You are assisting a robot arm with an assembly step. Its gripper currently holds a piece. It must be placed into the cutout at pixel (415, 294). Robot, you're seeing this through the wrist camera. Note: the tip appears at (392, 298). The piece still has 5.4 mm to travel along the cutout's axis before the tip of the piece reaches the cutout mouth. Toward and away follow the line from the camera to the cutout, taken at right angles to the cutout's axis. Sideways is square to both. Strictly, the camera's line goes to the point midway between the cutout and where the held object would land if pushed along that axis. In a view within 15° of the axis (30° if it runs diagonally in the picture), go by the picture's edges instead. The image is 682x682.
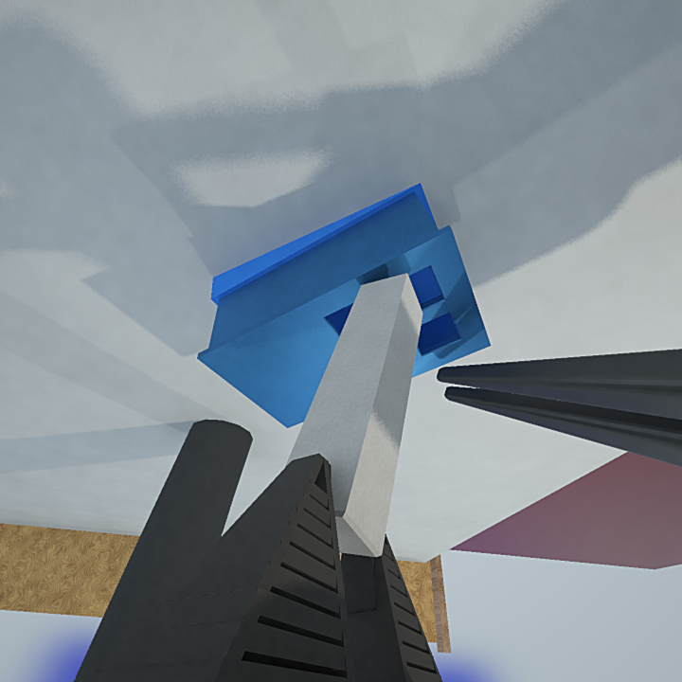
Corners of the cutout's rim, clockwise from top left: (384, 288), (430, 266), (444, 300), (401, 319)
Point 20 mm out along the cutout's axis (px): (428, 327)
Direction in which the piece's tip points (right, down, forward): [0.26, -0.64, 0.72]
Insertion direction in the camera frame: [-0.11, -0.69, 0.71]
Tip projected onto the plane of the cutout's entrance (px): (389, 290)
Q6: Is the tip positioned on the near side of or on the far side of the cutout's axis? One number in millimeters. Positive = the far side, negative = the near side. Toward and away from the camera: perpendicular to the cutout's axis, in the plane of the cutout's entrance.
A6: -7
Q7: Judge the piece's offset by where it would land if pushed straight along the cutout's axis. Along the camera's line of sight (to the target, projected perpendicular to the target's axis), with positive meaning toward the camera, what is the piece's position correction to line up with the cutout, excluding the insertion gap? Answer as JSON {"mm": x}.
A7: {"mm": -7}
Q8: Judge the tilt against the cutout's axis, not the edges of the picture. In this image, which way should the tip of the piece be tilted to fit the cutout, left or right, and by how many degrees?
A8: Left, 19 degrees
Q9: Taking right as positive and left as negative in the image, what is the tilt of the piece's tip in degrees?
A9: 19°
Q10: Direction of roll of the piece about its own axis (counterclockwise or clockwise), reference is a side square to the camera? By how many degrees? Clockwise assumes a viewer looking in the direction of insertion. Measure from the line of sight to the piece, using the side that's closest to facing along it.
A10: 34° counterclockwise
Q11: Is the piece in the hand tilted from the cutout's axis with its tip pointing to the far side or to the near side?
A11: Far side
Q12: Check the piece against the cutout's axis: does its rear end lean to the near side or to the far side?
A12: Near side
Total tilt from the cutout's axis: 22°
